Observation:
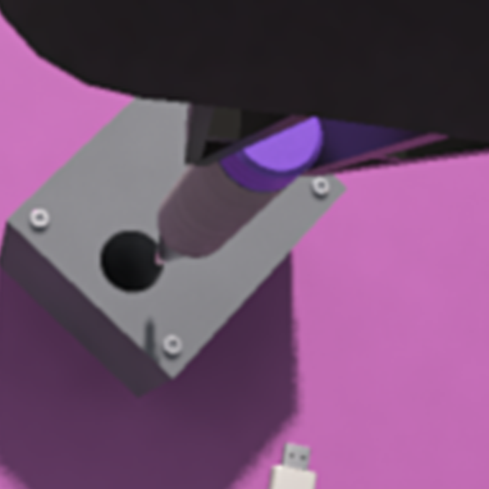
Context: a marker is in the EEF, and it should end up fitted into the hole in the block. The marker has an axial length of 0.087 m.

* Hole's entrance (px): [131, 261]
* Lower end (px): [158, 261]
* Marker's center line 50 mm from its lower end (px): [214, 198]
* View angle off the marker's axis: 18°
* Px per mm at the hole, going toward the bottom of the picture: 4.1
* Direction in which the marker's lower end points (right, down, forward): [-0.24, 0.11, 0.96]
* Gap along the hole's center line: 10.1 mm
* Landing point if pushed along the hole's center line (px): [150, 270]
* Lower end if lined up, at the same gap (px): [139, 251]
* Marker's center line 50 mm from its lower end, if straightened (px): [214, 198]
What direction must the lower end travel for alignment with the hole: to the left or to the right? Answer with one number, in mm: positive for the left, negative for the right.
4.4
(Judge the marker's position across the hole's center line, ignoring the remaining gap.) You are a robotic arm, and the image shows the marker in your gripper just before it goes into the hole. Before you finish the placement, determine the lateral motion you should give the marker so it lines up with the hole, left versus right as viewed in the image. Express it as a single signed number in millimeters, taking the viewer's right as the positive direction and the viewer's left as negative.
-4.4 mm
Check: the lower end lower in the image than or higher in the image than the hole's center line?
Lower
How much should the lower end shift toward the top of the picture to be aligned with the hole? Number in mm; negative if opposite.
2.2
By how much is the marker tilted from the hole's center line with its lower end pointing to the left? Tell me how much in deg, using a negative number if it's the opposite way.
0
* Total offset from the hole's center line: 4.9 mm
